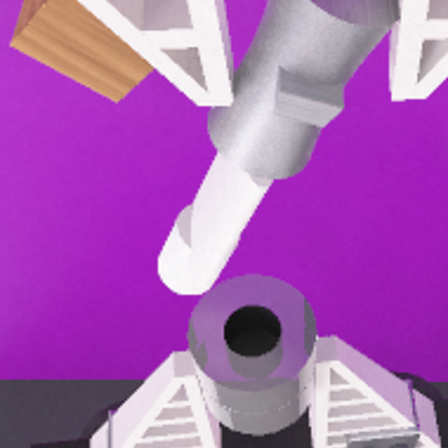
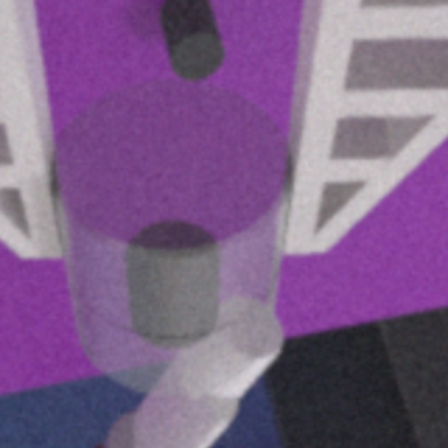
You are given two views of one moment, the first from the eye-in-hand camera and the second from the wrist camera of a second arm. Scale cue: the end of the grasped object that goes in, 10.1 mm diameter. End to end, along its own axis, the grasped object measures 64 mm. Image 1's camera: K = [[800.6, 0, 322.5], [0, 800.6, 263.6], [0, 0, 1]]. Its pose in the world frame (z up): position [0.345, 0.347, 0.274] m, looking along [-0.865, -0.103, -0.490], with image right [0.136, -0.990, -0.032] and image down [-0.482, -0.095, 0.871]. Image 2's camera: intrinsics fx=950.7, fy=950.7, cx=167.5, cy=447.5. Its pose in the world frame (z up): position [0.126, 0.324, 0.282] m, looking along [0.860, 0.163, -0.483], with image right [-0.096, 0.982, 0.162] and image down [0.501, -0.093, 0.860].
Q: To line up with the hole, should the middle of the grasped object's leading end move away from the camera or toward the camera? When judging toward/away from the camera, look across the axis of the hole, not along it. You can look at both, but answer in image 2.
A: toward
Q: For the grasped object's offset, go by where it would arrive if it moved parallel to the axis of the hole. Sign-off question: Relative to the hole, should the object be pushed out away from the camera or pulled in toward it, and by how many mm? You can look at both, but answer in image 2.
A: In toward the camera, 7.3 mm
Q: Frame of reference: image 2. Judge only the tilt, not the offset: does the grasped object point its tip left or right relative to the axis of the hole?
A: right
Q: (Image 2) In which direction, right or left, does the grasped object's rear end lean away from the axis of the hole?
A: left
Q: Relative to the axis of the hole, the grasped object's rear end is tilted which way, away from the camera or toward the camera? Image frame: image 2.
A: toward
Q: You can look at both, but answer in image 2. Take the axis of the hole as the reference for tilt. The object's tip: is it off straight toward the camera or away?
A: Away, by 1.5°.
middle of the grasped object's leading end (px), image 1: (186, 270)
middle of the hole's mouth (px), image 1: (252, 330)
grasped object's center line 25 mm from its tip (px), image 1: (232, 184)
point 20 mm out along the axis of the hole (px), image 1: (245, 276)
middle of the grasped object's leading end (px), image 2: (250, 326)
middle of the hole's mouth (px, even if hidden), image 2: (173, 312)
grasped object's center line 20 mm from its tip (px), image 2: (190, 400)
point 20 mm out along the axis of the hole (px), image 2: (175, 401)
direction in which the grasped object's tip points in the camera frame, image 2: [0.37, -0.44, -0.82]
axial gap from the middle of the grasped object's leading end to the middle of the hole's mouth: 12.3 mm
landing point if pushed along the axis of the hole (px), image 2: (256, 266)
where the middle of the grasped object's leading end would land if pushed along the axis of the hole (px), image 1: (194, 303)
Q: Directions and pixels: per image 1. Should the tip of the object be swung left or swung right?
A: It should be swung right.
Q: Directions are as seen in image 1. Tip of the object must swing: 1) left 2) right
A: 2
